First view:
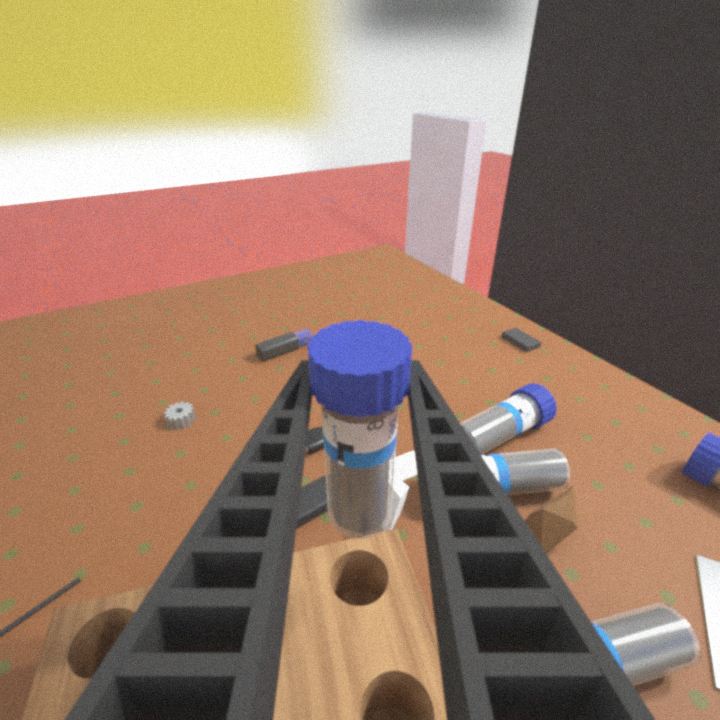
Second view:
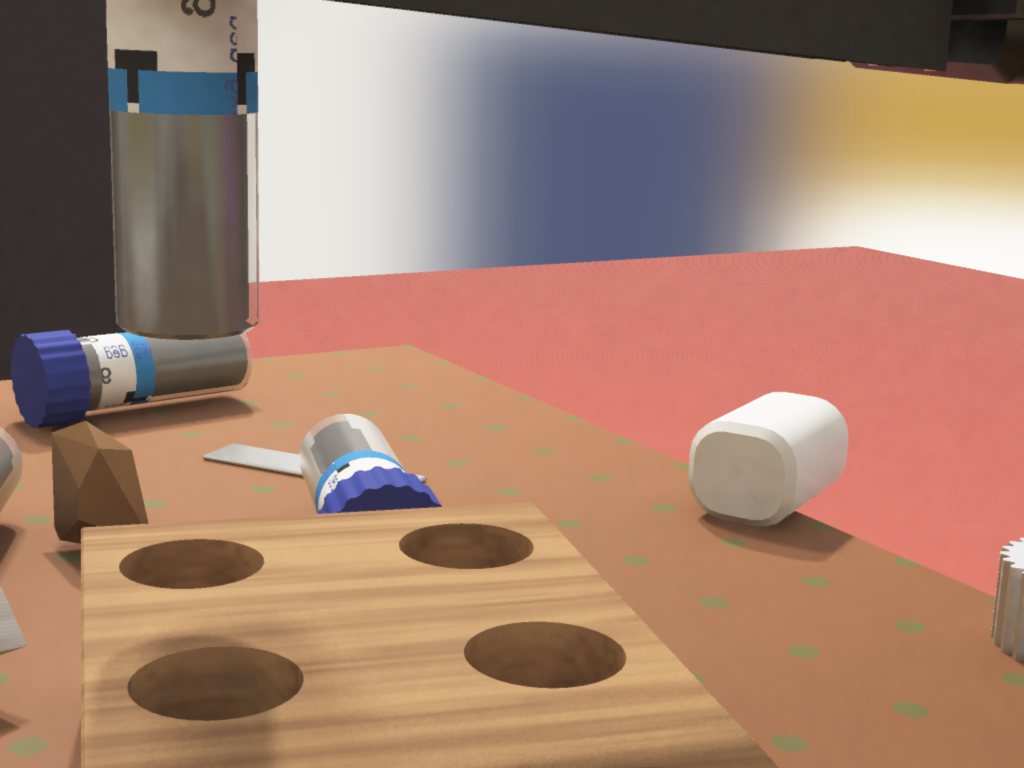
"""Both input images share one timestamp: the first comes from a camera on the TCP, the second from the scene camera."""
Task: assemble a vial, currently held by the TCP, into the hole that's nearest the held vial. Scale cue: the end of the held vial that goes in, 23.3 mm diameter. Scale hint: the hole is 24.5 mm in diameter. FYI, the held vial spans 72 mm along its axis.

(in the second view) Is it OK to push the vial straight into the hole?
Yes. It's lined up and straight, so push it straight in.
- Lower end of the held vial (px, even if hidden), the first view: [359, 512]
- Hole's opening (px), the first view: [359, 576]
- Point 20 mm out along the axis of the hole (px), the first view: [359, 547]
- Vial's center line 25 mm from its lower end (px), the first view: [359, 464]
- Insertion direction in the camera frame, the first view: [0.00, 0.83, 0.55]
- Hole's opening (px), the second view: [192, 562]
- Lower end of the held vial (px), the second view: [188, 326]
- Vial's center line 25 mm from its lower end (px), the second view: [185, 175]
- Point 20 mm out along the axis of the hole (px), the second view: [190, 451]
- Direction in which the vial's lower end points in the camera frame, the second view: [-0.03, 0.97, 0.23]
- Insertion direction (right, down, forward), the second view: [-0.03, 0.97, 0.23]
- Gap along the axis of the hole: 41.4 mm
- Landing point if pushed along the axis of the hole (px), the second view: [193, 562]
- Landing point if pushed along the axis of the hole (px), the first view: [359, 576]
